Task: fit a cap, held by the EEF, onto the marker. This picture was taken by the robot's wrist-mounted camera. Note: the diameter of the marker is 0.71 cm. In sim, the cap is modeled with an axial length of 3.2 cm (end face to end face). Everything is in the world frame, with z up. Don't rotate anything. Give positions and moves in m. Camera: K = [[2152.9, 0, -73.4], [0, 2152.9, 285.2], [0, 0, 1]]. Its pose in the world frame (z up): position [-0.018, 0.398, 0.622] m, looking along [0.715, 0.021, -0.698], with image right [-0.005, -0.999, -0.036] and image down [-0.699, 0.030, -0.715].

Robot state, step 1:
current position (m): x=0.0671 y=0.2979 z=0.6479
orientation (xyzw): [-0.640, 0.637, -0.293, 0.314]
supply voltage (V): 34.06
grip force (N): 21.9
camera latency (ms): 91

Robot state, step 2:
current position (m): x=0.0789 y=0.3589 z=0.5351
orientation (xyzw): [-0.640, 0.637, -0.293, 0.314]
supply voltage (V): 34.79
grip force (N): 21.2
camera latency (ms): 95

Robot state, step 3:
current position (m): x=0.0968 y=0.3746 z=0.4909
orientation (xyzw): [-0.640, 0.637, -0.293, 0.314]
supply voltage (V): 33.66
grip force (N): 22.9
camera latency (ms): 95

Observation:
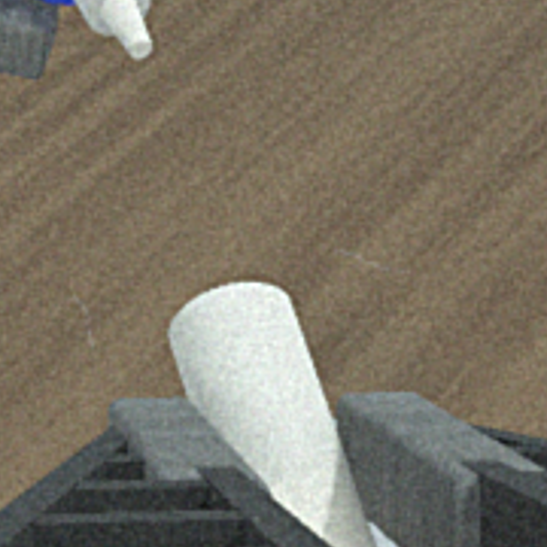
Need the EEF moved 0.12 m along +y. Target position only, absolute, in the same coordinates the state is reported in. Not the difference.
x=0.0968 y=0.4946 z=0.4909
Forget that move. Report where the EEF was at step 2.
x=0.0789 y=0.3589 z=0.5351
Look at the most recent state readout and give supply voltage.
33.66 V
